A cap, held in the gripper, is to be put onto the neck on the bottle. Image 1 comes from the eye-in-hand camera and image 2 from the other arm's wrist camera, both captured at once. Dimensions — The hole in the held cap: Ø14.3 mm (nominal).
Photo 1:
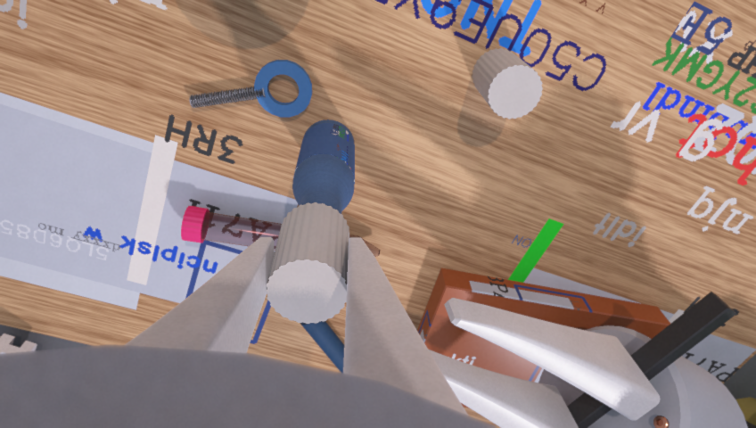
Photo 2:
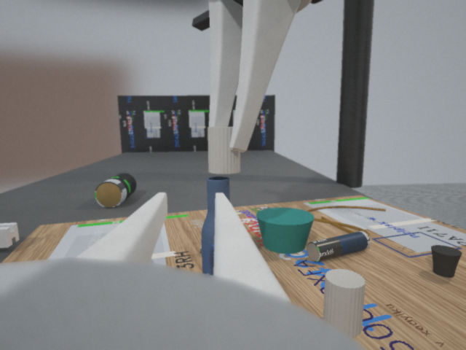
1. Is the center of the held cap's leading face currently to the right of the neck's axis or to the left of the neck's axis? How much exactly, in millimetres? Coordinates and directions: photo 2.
3.7 mm right

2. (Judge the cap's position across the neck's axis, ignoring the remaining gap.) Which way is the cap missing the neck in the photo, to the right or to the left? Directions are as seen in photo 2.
It's missing it to the right.

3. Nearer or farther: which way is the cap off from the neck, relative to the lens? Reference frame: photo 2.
Farther
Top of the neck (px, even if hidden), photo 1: (317, 239)
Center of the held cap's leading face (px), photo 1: (315, 232)
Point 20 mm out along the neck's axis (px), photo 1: (311, 284)
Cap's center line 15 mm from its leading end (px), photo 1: (310, 265)
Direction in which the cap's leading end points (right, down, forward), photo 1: [-0.05, -0.49, 0.87]
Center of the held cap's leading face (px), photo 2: (224, 171)
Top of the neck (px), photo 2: (218, 178)
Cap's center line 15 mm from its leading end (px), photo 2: (224, 145)
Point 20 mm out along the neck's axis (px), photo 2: (217, 142)
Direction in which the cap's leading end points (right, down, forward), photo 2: [0.00, 0.99, 0.17]
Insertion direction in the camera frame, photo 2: [0.01, 0.98, 0.17]
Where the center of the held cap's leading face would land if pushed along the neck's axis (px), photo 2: (224, 177)
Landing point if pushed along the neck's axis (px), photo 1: (316, 225)
